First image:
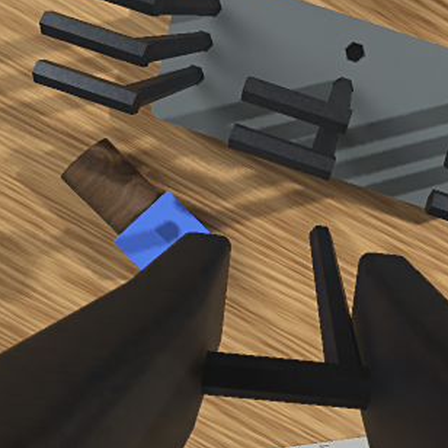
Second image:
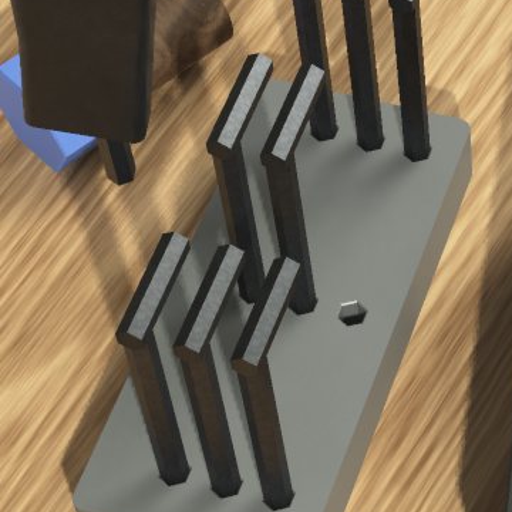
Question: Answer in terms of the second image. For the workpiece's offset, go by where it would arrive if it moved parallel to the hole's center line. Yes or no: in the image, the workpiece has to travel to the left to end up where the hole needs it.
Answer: No
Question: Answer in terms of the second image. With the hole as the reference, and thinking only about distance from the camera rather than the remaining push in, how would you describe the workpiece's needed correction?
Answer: Closer to the camera
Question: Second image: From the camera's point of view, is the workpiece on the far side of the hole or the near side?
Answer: The far side
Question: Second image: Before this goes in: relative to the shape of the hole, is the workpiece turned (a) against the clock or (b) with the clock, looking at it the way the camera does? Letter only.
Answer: a
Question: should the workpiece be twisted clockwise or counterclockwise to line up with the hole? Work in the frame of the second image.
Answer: clockwise
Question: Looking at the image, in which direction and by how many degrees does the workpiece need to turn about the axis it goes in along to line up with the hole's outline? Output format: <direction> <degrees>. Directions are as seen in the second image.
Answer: clockwise 11
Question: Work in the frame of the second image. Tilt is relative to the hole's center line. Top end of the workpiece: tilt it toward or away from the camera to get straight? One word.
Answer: away
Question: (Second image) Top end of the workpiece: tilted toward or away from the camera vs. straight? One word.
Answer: toward
